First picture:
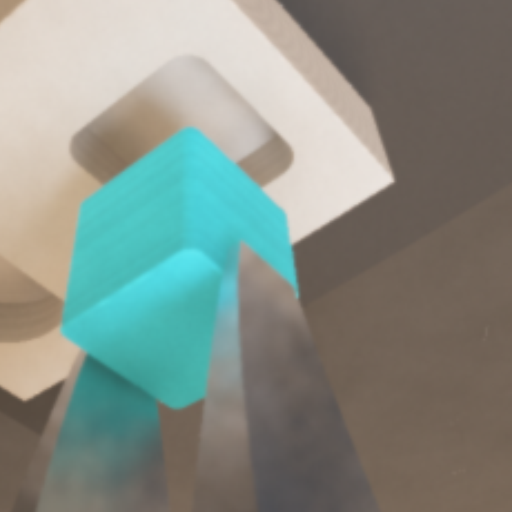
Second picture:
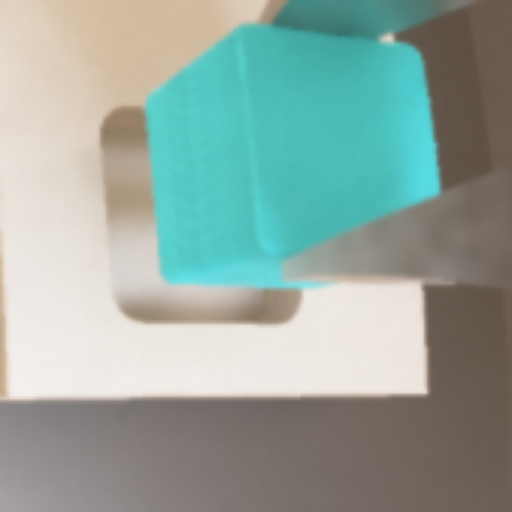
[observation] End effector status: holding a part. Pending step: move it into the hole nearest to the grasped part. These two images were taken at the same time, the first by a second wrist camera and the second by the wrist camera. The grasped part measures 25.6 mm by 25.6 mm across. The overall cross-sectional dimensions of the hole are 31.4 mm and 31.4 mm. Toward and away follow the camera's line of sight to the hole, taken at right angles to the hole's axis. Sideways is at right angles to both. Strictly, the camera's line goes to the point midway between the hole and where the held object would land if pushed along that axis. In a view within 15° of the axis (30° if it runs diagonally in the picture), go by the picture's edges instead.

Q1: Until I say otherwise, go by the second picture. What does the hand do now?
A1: It's lined up and straight, so slide it straight in.

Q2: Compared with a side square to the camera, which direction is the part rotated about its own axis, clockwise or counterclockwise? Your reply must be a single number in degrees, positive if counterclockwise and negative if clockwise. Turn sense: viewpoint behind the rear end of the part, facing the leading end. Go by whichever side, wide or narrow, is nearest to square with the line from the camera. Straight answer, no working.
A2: -23
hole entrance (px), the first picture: (181, 153)
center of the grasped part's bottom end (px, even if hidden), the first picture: (183, 211)
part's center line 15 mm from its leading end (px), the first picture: (183, 275)
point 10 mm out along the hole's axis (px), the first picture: (181, 188)
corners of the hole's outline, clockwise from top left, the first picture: (57, 147), (190, 43), (304, 160), (174, 244)
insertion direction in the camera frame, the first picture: [0.00, -0.62, 0.79]
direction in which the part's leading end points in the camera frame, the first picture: [0.00, -0.62, 0.79]
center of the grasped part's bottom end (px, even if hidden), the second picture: (238, 190)
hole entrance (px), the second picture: (205, 215)
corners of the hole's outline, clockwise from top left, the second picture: (96, 104), (286, 118), (304, 325), (112, 323)
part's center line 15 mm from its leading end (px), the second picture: (293, 166)
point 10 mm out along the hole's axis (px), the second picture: (236, 202)
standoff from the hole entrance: 14 mm
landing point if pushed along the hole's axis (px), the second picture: (195, 209)
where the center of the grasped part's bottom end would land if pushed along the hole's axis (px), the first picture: (184, 161)
